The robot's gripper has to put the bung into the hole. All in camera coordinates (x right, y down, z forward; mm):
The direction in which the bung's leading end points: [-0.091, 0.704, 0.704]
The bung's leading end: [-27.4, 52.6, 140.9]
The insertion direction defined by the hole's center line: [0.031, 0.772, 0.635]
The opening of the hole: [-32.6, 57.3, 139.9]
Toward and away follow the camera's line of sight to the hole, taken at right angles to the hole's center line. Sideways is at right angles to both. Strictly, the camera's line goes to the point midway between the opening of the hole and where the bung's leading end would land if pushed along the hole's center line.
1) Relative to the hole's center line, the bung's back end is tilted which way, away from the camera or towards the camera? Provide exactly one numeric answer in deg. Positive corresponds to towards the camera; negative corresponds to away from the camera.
8

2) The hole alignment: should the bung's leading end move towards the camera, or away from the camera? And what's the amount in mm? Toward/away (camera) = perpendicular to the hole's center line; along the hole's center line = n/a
towards, 1.2 mm

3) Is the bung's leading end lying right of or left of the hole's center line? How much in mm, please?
right, 6.4 mm

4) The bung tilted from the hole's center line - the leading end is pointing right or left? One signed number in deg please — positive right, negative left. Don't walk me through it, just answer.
-4
